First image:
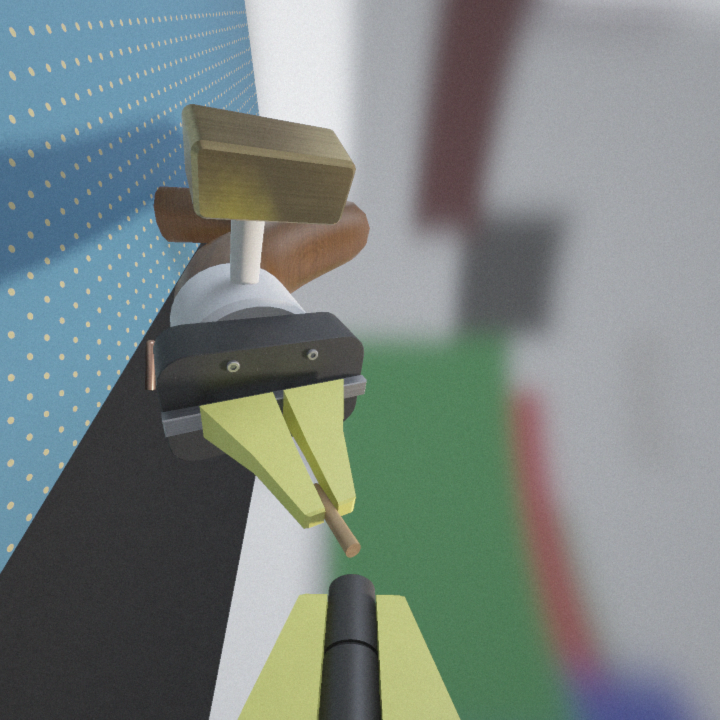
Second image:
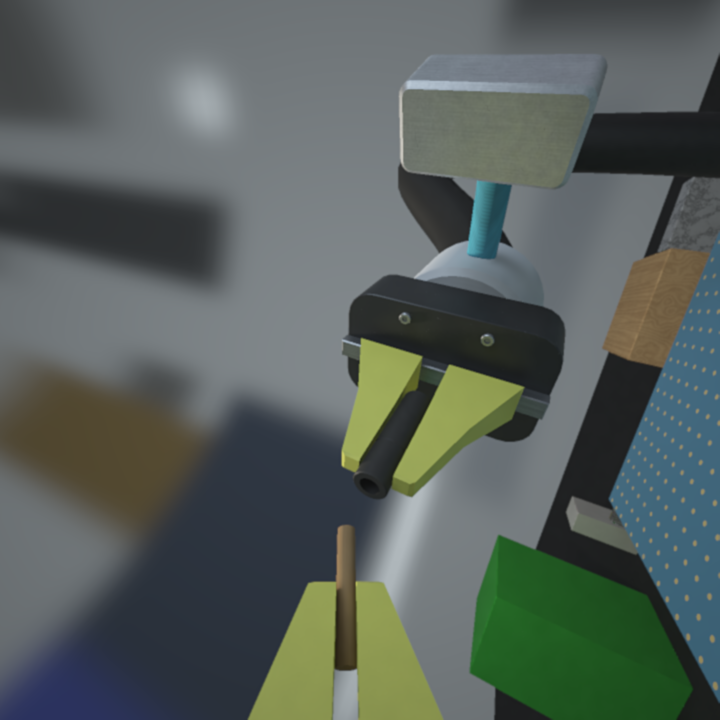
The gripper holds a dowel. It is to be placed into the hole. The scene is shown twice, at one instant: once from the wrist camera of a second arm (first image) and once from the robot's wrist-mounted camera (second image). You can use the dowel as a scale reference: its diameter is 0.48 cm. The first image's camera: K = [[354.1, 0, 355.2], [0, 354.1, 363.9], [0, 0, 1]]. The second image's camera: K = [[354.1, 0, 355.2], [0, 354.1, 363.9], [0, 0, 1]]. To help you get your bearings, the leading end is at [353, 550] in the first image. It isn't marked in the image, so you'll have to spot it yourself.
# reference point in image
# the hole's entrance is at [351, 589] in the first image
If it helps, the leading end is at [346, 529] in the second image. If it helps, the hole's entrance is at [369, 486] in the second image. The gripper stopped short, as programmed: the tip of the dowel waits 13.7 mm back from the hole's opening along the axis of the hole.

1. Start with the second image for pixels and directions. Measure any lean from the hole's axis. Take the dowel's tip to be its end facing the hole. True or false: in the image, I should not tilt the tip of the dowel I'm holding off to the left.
True

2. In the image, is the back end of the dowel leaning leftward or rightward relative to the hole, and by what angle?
Rightward, 28.3°

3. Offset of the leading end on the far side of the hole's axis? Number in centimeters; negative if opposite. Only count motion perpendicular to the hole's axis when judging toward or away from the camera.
0.28

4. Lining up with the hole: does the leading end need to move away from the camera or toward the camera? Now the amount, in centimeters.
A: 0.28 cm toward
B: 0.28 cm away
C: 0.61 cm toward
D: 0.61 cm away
A
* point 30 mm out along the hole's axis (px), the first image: [353, 501]
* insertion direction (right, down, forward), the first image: [-0.01, 0.37, -0.93]
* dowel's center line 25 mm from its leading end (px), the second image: [345, 639]
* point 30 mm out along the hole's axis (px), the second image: [314, 580]
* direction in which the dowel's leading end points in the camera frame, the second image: [-0.02, -0.61, 0.79]
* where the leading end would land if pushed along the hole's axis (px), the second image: [368, 491]
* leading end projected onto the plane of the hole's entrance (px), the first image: [352, 596]

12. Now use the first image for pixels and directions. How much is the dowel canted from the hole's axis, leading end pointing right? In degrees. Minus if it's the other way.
28.7

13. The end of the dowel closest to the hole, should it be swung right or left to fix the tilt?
It should be swung left.

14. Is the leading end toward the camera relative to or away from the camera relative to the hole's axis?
away

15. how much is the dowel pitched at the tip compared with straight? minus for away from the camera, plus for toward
+2.3°

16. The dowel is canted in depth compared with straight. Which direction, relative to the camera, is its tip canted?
Toward the camera
